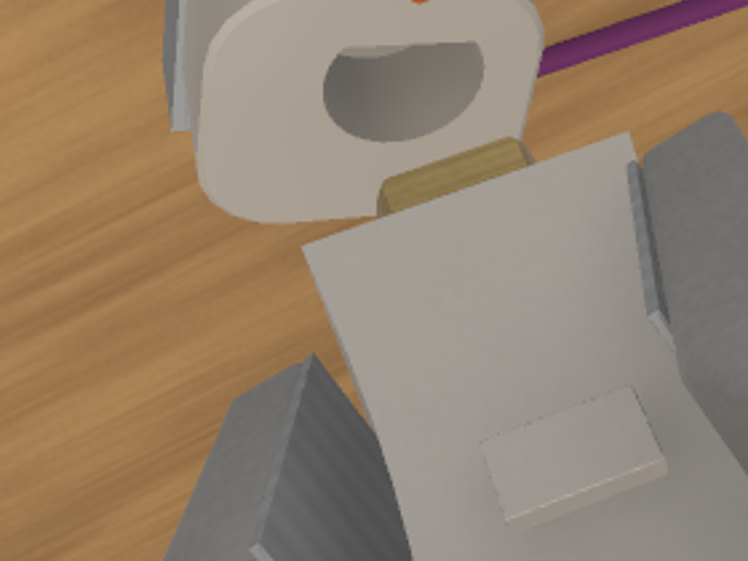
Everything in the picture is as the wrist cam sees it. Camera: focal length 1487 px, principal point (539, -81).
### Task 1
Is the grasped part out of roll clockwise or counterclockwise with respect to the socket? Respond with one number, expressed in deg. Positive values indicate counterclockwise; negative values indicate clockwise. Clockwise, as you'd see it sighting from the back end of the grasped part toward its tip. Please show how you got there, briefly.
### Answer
Across its tip, its midline runs from (380, 214) to (530, 162)
Matched to the socket, that would run from (379, 195) to (530, 181)
So it's rolled about 19° counterclockwise
Final answer: 19
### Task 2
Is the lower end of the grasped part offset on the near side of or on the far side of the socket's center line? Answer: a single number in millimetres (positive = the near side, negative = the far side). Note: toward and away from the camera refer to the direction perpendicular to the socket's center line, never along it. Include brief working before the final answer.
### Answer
Tip at (456, 188), socket at (404, 81)
Gap along the axis ≈ 10.7 mm
Pushed straight in, it lands at (427, 101)
Its miss has a component of 26.5 px to the far side
Scale that way ≈ 8.12 px/mm
Offset = 26.5 / 8.12 = 3.3 mm
Final answer: -3.3
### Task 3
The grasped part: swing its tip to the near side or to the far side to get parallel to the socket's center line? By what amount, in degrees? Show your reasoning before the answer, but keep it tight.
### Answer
If it were straight, the grasped part would be seen about 48° from end-on
It's seen about 46° from end-on
Its back end leans 48 - 46 = 2° to the near side, so its tip points to the far side
Final answer: 2° to the near side
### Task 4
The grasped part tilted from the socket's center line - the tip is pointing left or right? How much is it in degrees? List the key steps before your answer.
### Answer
Tip at (456, 188)
30 mm back along its center line: (572, 490)
If it were straight, that would be at (560, 503)
The difference has a component of 14.7 px right
At about 14.81 px/mm, that's 14.7 / 14.81 = 1.0 mm
Its back end leans asin(1.0 / 30) = 2° that way, so its tip points left
Final answer: 2° left
